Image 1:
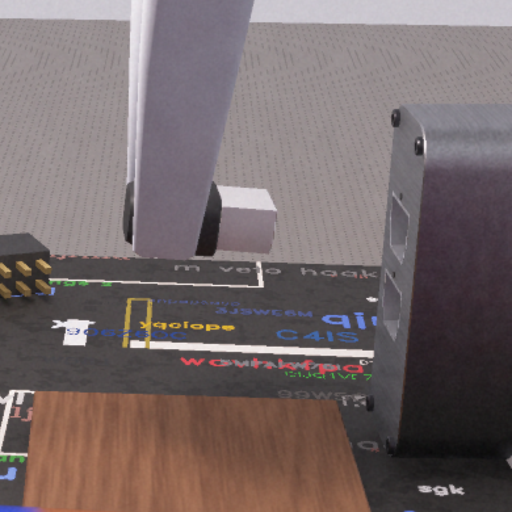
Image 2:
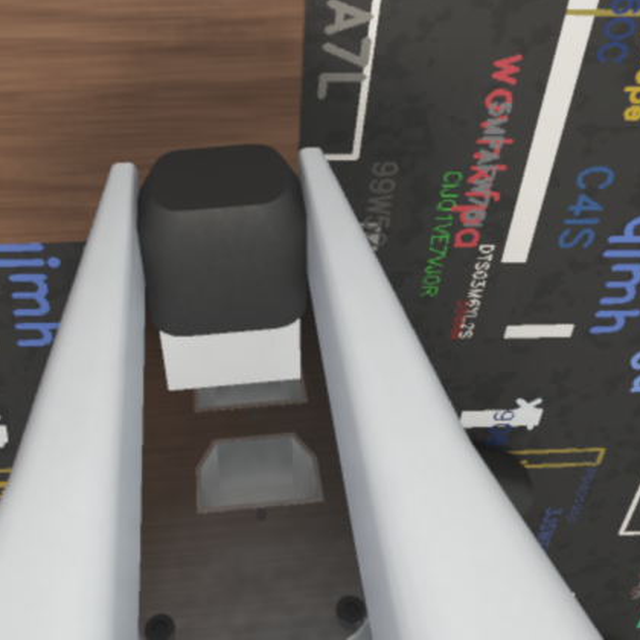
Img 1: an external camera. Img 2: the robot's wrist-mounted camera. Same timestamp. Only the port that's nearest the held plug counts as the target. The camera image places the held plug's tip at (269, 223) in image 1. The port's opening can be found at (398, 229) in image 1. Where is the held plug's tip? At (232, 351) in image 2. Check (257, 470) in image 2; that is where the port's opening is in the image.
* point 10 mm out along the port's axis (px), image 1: (364, 229)
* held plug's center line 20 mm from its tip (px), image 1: (201, 217)
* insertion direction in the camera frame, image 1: [1.00, 0.01, -0.07]
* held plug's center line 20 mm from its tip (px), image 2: (226, 275)
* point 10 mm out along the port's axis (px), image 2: (255, 438)
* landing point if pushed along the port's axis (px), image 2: (241, 483)
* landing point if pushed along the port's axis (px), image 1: (401, 223)

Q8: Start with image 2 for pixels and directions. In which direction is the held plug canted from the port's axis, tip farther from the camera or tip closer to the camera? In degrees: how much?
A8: 4 deg farther

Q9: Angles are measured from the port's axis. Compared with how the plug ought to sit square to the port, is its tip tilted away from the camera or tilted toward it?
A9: Away from the camera

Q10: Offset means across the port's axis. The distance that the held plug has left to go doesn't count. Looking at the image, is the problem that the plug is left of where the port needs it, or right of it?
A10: It's left of it.

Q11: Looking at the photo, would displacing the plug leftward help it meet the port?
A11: No

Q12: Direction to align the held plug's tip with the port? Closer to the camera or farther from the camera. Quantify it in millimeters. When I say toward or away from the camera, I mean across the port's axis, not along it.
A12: 2.8 mm farther

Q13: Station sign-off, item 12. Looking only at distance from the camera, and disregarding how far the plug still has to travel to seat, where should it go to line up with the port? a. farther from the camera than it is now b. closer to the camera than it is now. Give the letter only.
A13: a

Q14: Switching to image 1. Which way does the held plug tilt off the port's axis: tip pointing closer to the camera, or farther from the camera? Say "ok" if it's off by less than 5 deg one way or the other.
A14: ok
